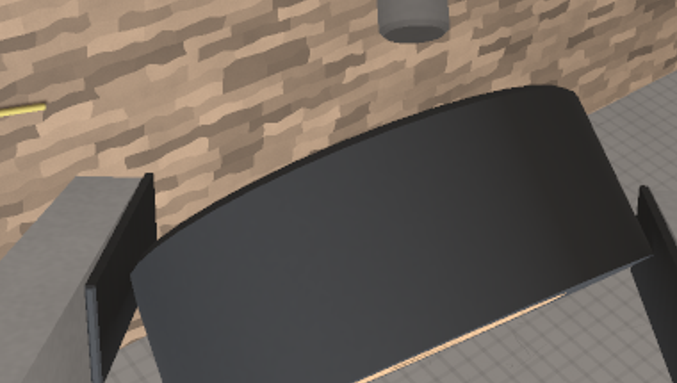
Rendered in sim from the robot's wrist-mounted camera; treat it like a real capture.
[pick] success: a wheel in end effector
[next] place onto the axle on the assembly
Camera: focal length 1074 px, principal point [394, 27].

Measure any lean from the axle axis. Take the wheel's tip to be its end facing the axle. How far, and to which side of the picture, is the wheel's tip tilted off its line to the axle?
19° to the left

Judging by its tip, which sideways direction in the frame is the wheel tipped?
Left

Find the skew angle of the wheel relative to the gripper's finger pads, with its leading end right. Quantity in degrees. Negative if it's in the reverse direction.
-24

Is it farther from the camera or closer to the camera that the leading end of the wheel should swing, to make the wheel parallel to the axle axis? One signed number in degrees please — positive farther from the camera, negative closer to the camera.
-1

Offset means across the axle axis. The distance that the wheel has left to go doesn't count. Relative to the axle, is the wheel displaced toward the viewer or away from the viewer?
Away from the viewer

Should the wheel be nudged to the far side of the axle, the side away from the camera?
No

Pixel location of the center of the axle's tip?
[414, 34]

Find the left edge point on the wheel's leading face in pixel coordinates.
[134, 280]

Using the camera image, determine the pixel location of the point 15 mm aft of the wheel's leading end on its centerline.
[415, 329]

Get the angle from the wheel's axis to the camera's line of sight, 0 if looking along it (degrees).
80 degrees

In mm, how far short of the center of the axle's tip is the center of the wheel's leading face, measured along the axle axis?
11.5 mm

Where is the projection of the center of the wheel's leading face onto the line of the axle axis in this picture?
[422, 157]

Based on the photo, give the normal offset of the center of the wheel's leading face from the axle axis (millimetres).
15.8 mm
